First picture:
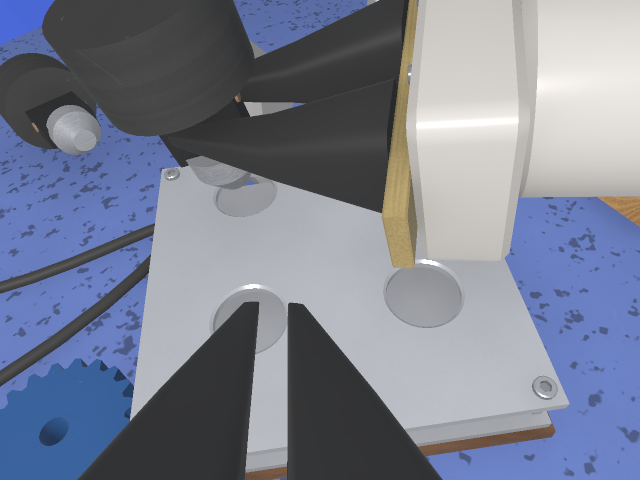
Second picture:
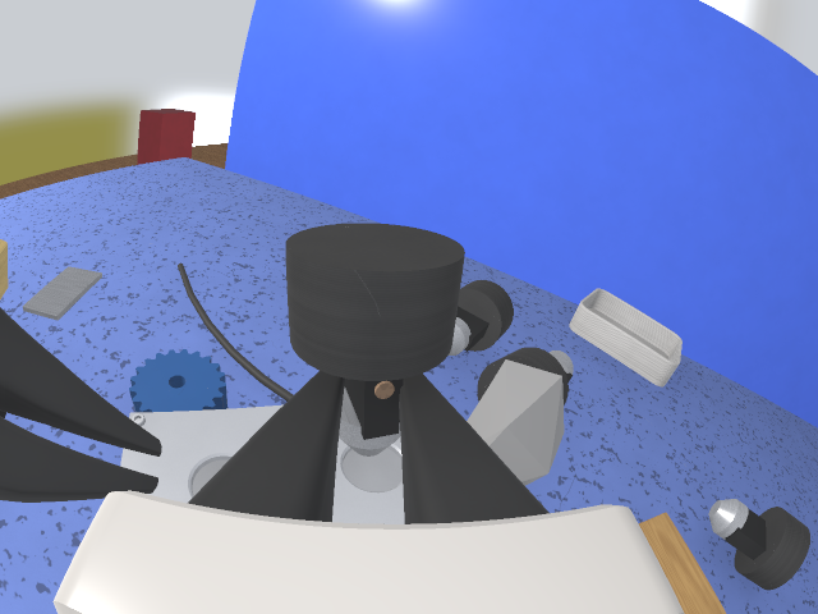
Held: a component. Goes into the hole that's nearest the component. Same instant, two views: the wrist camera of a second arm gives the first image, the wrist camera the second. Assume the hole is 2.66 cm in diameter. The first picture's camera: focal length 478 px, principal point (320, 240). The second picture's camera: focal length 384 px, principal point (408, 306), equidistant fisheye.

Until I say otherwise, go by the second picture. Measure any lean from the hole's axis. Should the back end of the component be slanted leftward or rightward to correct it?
It should be slanted rightward.
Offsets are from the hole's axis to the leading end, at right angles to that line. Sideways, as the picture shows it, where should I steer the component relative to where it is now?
Further right
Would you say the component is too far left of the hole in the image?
Yes
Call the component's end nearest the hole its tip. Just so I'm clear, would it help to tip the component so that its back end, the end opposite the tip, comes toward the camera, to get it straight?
Yes
